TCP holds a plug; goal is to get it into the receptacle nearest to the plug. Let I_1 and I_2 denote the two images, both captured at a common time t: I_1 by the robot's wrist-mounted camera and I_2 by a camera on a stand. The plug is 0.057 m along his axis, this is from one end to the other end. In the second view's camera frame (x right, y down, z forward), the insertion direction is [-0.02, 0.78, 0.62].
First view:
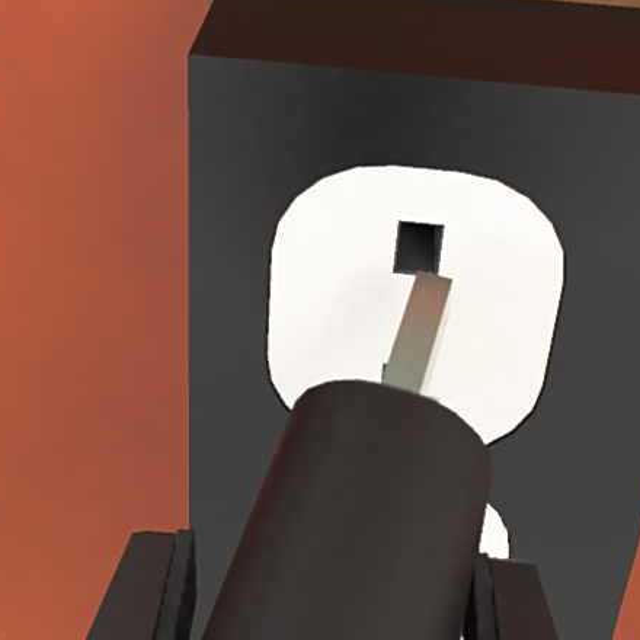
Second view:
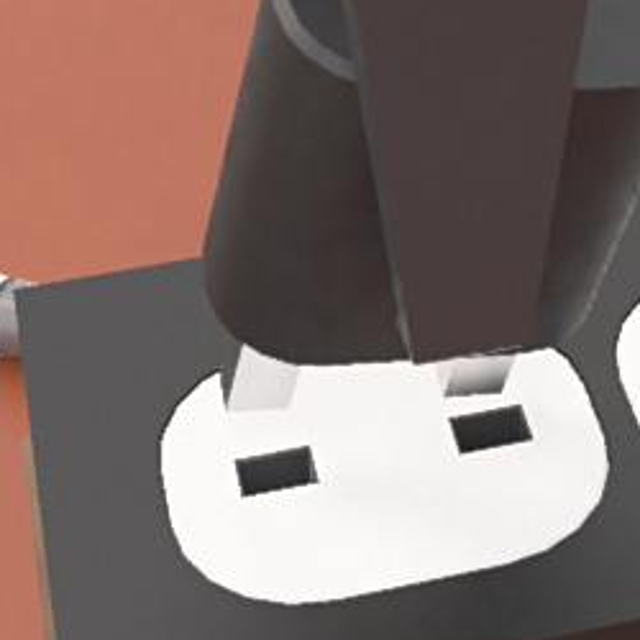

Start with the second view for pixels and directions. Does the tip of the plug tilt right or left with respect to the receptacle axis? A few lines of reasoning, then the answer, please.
Tip at [361, 389]
10 mm back along its center line: [381, 329]
If it were straight, that would be at [355, 316]
The difference has a component of 24.8 px right
At about 10.39 px/mm, that's 24.8 / 10.39 = 2.4 mm
Its back end leans asin(2.4 / 10) = 14° that way, so its tip points left
So: Left
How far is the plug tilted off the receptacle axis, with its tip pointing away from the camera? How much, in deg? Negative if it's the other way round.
10
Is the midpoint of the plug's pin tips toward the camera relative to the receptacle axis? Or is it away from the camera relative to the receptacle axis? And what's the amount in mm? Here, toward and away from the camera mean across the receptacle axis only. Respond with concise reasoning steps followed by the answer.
The second view: tip at [361, 389], receptacle at [384, 449]
The first view: tip at [429, 351], receptacle at [409, 321]
Let g be the gap along the axis, d the offset away from the second view's camera, and s the offset to the right in the second view
s ≈ -1.8 mm
In the second view it looks 6.1 mm out along the axis: 0.7 g + 0.72 d = 6.1
In the first view it looks 2.4 mm across the axis (right is positive): 0.98 d - 0.21 s = 2.4
Solving: g = 6.6 mm, d = 2.1 mm
So: 2.1 mm away
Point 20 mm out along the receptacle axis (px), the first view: [406, 443]
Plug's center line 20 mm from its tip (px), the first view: [384, 503]
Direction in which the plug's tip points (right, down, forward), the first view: [0.31, -0.60, 0.73]
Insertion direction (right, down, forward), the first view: [0.10, -0.45, 0.89]
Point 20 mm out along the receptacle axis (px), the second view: [373, 303]
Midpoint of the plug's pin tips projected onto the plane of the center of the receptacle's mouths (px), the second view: [365, 437]
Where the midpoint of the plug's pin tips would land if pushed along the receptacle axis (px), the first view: [429, 314]
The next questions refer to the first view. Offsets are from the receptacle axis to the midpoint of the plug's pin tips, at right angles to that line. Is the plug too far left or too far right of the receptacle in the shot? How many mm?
Right, 2.4 mm
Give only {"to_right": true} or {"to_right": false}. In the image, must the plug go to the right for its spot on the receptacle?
{"to_right": false}
